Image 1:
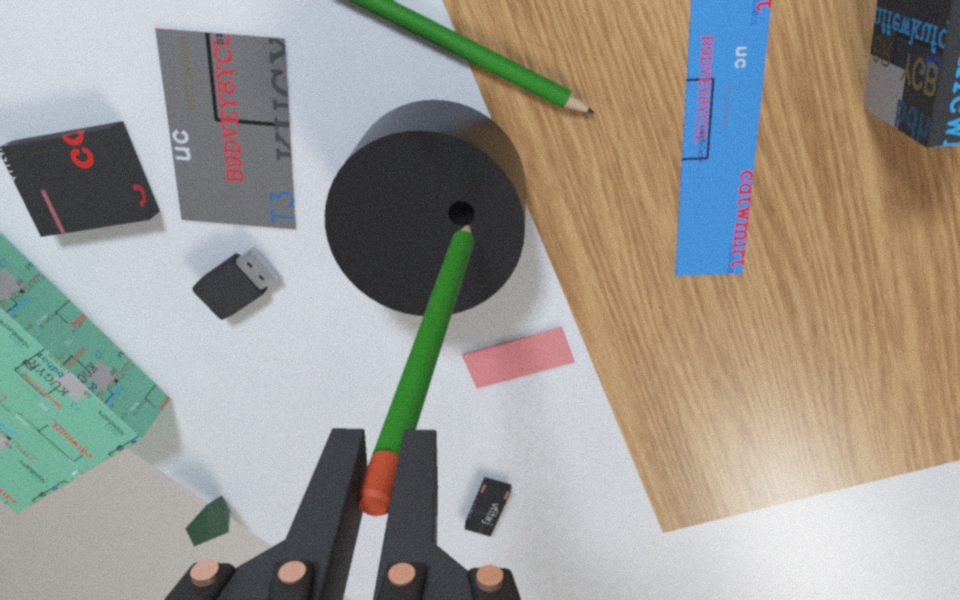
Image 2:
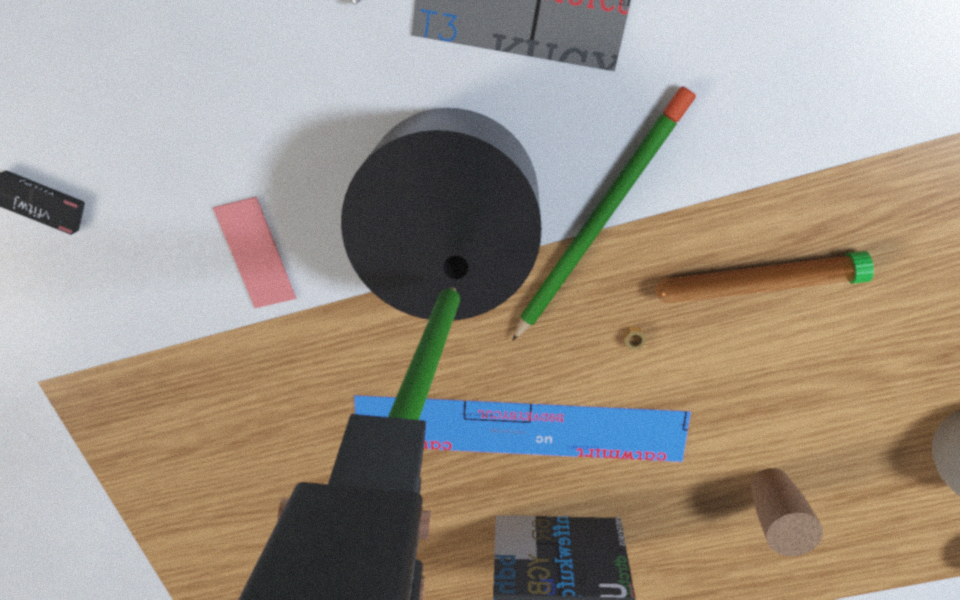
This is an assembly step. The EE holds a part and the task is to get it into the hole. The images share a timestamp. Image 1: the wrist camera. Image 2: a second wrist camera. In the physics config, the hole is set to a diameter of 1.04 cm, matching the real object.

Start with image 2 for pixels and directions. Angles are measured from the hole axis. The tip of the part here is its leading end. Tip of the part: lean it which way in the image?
Left
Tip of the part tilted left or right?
Right
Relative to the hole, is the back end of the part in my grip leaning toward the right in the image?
No
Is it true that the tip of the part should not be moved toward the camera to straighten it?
No
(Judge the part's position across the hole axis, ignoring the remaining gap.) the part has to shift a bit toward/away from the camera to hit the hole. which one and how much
toward, 3.7 mm
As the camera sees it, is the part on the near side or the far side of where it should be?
the far side
